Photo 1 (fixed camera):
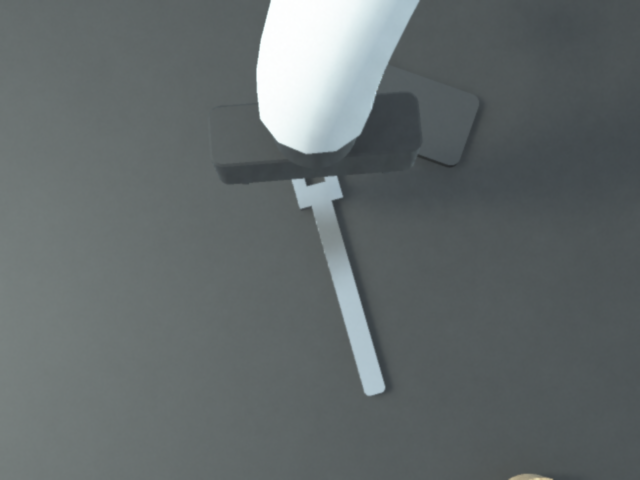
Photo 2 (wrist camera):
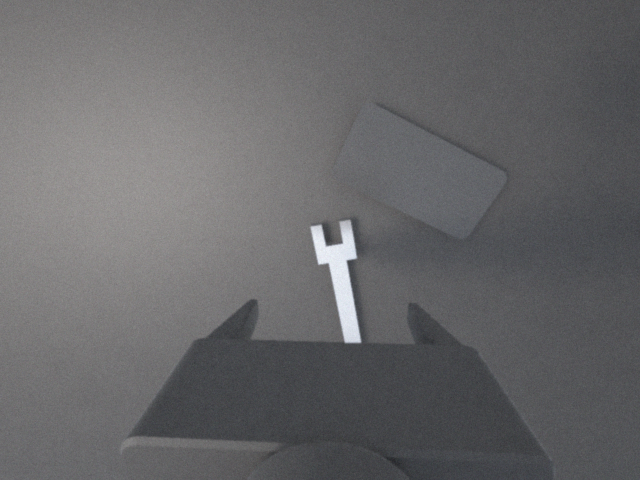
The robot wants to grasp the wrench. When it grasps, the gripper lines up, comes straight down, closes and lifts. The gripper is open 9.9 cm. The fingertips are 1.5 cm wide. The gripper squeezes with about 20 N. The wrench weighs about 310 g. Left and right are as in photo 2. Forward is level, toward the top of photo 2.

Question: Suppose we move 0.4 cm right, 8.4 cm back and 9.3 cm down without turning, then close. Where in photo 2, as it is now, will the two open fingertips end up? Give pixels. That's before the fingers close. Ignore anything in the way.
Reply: [290, 324] and [381, 327]

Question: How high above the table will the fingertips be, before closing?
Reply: 0.6 cm

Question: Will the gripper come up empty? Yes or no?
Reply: No

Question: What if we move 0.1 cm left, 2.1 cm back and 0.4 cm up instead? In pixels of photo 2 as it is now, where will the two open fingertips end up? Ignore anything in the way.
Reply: [256, 337] and [403, 342]

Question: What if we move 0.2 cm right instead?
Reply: [261, 308] and [410, 311]

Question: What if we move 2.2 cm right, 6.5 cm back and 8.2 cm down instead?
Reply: [305, 317] and [403, 319]

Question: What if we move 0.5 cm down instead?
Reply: [260, 303] and [405, 307]

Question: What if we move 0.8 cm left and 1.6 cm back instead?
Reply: [249, 327] and [393, 331]

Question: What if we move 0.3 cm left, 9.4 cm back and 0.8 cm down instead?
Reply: [265, 401] and [388, 405]

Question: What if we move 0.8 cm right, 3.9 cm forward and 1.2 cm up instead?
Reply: [261, 263] and [433, 266]

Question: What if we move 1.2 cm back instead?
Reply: [259, 322] and [405, 326]
